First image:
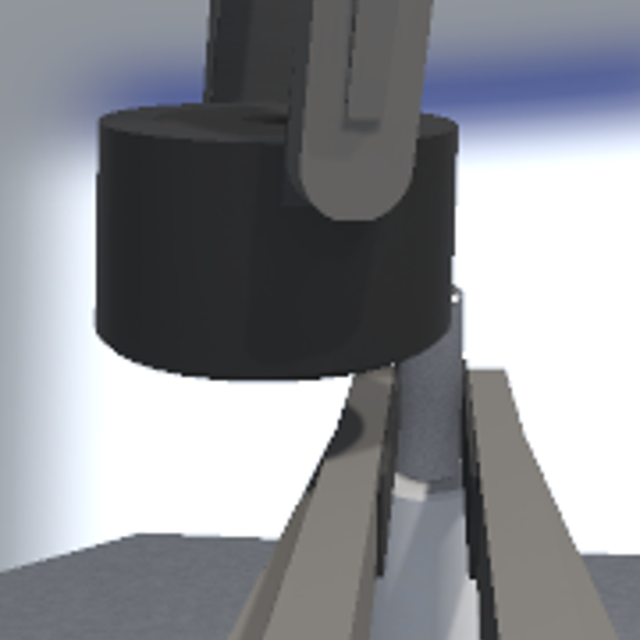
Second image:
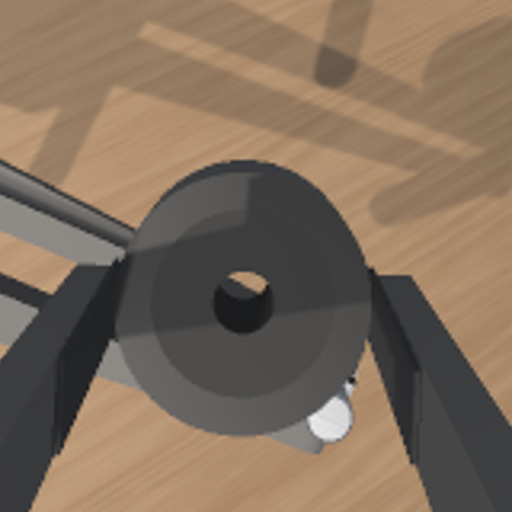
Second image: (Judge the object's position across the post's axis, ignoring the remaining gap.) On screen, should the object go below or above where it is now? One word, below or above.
below
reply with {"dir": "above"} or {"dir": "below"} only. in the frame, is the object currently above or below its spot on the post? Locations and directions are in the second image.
{"dir": "above"}
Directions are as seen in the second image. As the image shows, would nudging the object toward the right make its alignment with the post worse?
No
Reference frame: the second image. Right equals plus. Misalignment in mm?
-13.2 mm
